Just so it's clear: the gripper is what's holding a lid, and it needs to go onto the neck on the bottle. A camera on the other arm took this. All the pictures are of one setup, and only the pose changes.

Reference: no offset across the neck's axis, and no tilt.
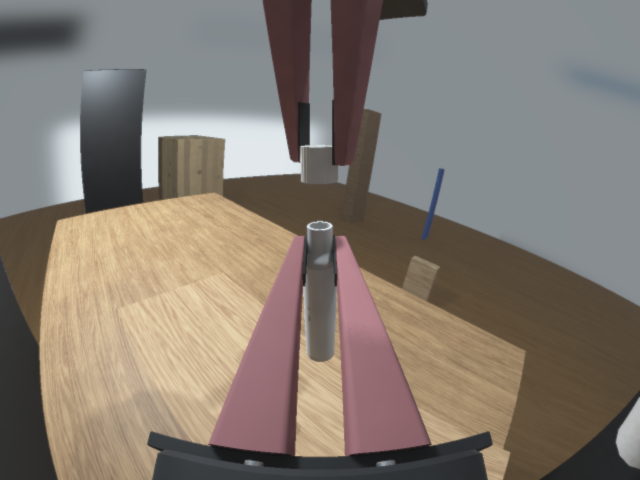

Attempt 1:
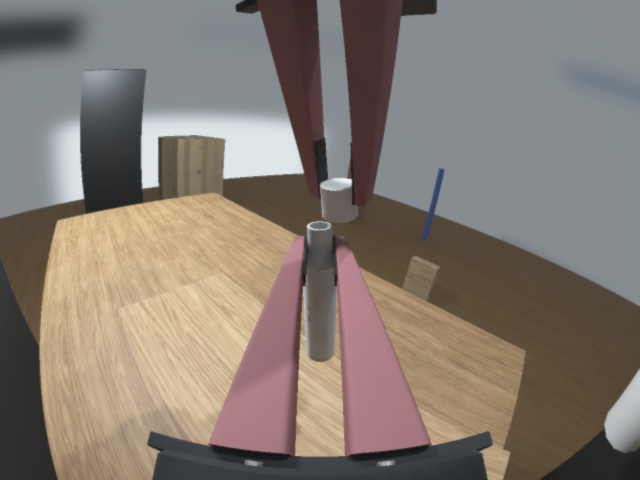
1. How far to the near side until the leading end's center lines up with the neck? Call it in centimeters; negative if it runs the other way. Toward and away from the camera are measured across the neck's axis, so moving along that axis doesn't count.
0.3

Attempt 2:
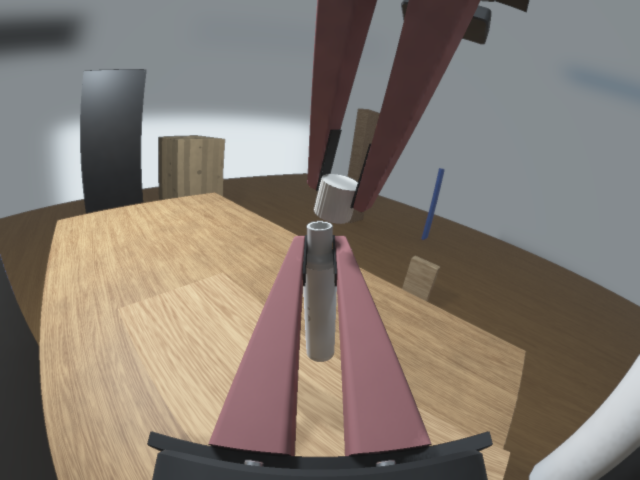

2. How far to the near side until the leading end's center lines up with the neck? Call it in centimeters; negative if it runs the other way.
-0.7

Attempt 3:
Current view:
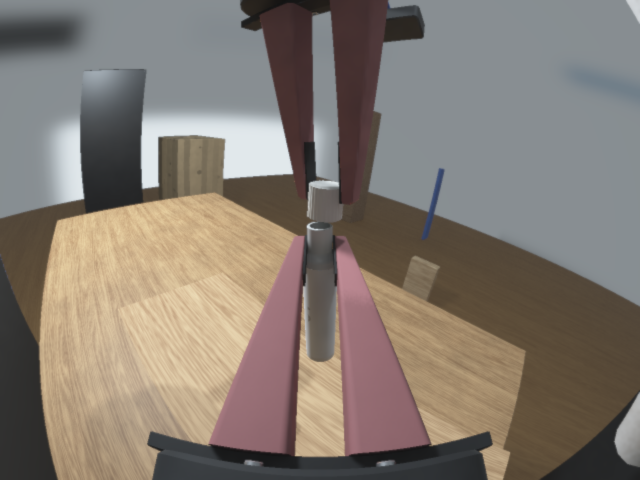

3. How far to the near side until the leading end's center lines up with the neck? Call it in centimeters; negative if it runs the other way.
0.5

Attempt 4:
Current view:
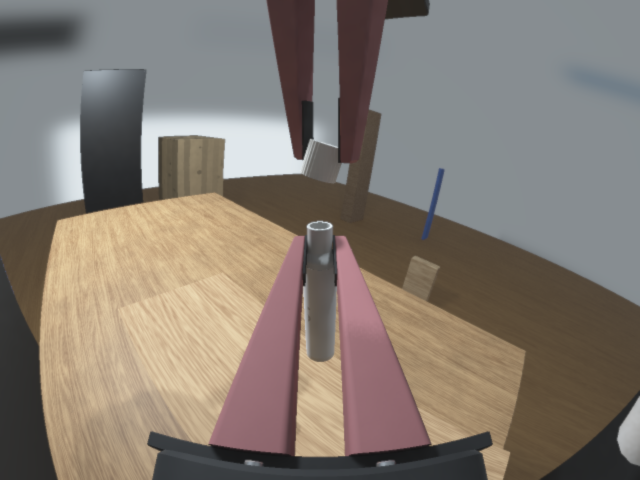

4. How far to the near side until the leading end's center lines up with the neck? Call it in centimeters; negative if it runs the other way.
0.2

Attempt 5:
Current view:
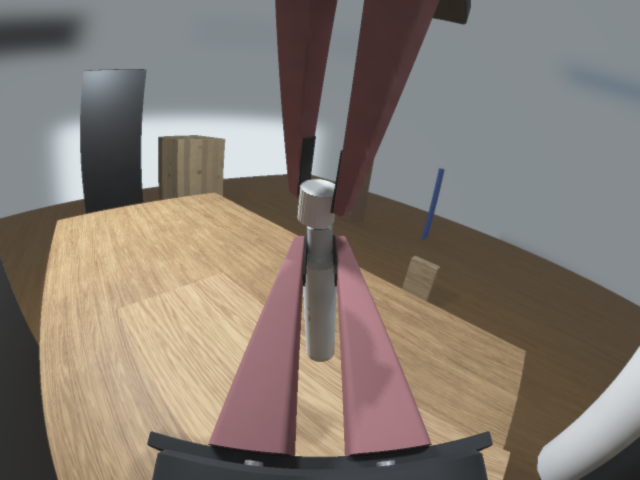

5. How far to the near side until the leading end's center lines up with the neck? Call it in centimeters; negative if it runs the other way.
-0.4

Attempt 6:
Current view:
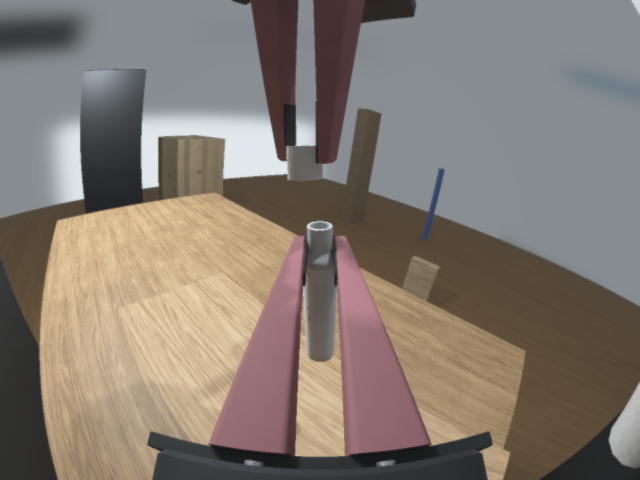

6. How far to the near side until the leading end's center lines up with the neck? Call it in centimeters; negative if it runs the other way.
0.7

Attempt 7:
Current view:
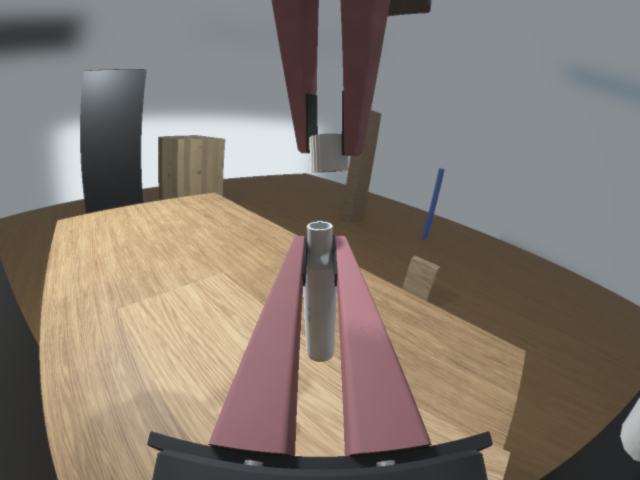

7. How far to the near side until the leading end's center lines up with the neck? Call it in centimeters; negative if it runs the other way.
-0.1
